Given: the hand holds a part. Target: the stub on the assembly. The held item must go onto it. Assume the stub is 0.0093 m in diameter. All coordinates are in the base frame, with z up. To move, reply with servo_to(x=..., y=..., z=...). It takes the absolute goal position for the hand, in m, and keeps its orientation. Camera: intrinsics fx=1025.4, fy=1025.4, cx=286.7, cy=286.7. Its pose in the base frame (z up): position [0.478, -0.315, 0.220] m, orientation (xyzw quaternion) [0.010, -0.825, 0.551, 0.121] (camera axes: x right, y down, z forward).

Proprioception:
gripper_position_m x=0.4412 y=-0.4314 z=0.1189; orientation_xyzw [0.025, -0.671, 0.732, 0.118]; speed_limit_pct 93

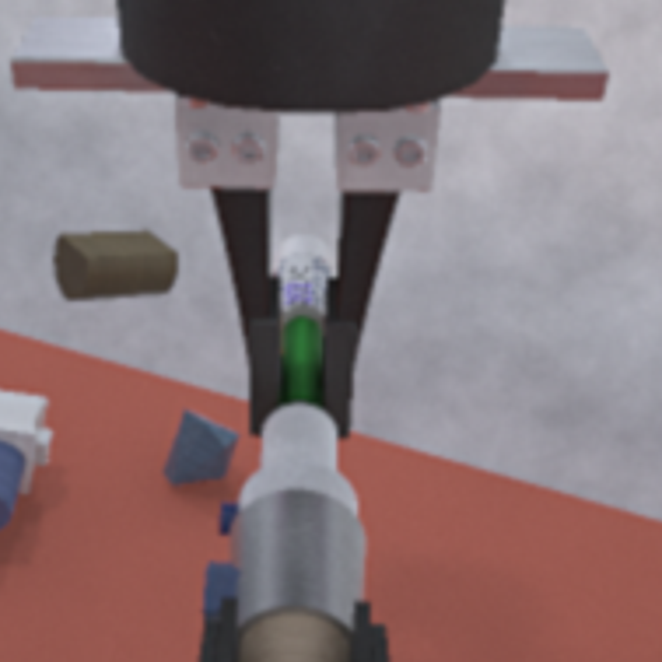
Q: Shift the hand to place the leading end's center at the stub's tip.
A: servo_to(x=0.4405, y=-0.4369, z=0.1194)
